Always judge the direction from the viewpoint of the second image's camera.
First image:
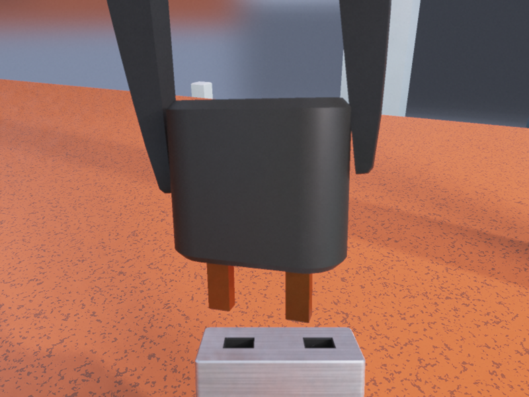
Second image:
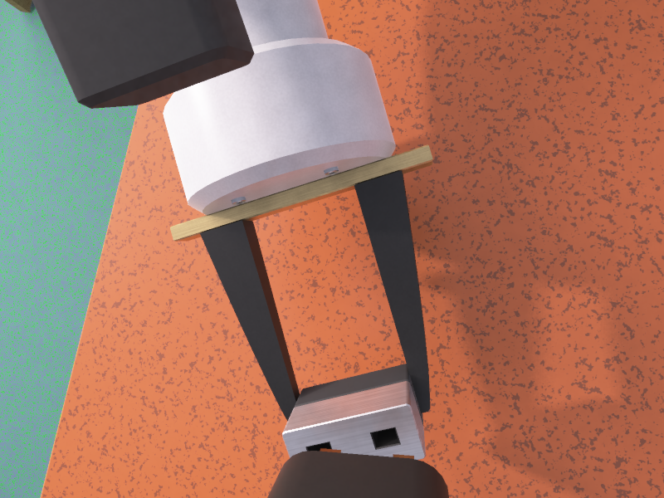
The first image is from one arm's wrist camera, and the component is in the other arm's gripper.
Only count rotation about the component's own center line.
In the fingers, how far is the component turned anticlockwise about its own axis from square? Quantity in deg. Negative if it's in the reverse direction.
-0.2
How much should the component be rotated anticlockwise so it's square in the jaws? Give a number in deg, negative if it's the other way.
0.2
